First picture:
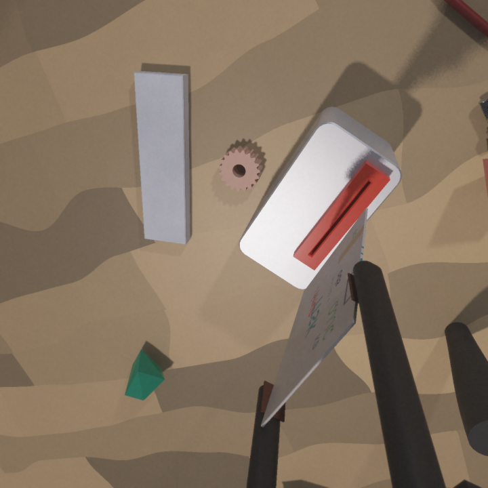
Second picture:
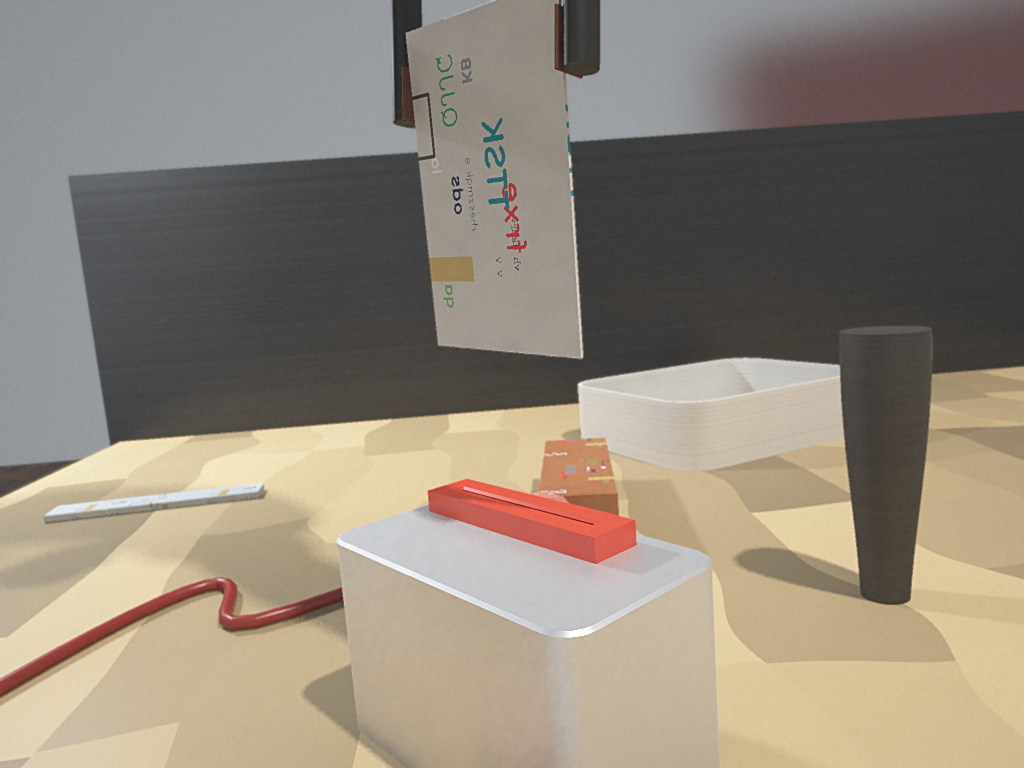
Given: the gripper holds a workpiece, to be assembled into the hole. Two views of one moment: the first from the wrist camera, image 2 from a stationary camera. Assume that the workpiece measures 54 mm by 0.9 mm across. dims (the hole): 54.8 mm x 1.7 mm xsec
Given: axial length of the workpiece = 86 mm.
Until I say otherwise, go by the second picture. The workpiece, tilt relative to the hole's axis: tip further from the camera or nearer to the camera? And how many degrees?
further, 4 degrees

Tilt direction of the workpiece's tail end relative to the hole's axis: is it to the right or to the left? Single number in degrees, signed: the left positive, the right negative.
0

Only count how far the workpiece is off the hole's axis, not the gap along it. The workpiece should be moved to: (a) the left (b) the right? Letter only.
b

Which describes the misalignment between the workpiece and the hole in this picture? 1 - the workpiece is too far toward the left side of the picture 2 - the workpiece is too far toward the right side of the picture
1

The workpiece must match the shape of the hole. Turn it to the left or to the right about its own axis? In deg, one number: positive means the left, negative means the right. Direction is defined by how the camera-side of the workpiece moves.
4

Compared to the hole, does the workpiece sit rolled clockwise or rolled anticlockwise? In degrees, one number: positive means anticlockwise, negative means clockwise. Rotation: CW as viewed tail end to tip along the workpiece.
4

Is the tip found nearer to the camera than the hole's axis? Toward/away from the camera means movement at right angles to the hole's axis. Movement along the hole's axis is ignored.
yes

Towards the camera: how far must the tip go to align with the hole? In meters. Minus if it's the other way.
-0.0011

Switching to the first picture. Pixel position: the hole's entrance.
(338, 220)

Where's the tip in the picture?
(333, 252)

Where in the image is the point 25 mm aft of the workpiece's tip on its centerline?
(327, 279)

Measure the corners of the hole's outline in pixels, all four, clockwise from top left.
(367, 182), (370, 183), (312, 255), (309, 253)

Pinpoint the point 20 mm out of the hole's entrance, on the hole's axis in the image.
(337, 235)

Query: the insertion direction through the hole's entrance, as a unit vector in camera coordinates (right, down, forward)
[0.21, -0.42, 0.88]

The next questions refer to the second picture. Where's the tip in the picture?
(504, 351)

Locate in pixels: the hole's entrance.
(521, 503)

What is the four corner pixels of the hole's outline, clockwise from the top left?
(460, 488), (464, 487), (594, 521), (590, 523)

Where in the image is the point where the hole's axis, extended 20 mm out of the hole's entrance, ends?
(516, 434)

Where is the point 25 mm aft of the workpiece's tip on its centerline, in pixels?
(496, 258)

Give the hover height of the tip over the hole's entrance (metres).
0.0434 m

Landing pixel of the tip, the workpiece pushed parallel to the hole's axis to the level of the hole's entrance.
(515, 505)

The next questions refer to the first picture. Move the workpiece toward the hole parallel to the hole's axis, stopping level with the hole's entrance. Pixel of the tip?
(335, 218)

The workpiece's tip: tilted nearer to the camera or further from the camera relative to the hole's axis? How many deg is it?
nearer, 1 degree

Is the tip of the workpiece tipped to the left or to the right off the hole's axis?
right

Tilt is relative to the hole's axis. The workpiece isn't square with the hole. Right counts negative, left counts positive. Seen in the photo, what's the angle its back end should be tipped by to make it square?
-4°
